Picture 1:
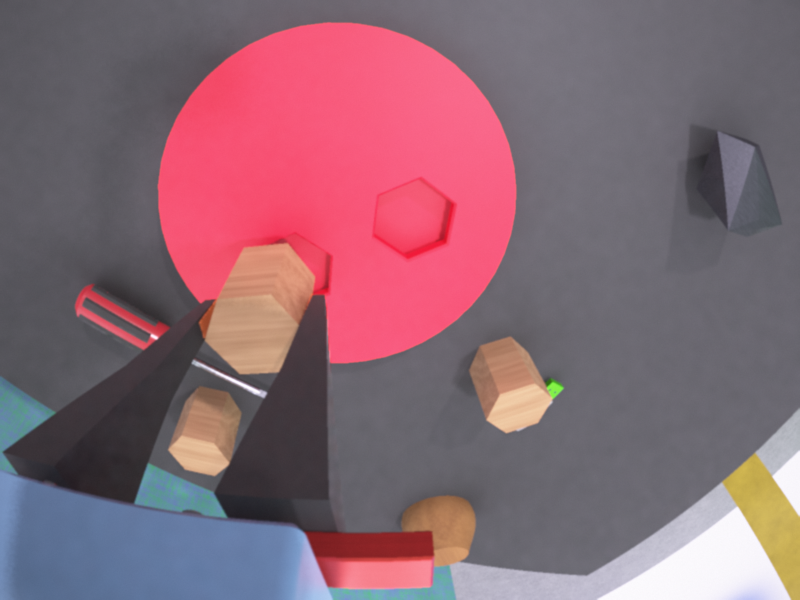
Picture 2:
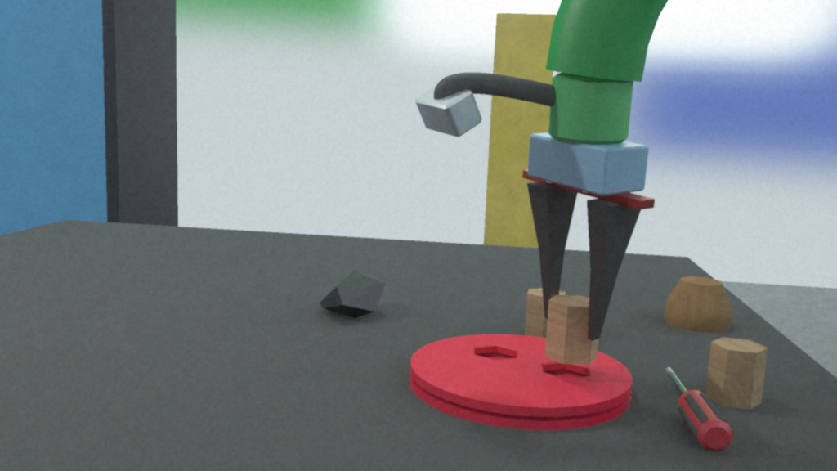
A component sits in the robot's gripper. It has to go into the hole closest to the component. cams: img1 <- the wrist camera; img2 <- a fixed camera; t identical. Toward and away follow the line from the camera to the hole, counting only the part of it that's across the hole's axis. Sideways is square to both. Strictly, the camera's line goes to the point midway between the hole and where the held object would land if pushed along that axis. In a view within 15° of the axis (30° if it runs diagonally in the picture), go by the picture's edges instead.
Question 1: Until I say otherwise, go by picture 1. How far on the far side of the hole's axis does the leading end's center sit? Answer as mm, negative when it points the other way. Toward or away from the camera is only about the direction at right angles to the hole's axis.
-0.2
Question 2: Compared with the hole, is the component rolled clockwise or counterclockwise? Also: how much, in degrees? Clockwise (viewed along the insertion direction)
20° clockwise
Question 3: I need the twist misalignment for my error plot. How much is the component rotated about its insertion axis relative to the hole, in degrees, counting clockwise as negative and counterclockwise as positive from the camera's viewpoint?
-20°
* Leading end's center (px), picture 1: (272, 280)
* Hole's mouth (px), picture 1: (293, 273)
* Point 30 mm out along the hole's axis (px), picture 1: (284, 308)
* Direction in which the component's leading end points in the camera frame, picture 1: [-0.10, -0.52, 0.85]
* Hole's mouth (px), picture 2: (565, 369)
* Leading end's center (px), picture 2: (570, 356)
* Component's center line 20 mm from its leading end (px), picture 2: (572, 329)
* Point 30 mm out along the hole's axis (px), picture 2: (568, 329)
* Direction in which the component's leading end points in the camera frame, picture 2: [-0.05, 0.99, 0.16]
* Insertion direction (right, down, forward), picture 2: [-0.04, 0.99, 0.16]
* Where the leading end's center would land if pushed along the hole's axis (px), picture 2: (569, 373)
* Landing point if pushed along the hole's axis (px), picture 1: (276, 267)
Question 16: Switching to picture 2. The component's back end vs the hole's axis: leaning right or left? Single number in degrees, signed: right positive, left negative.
0
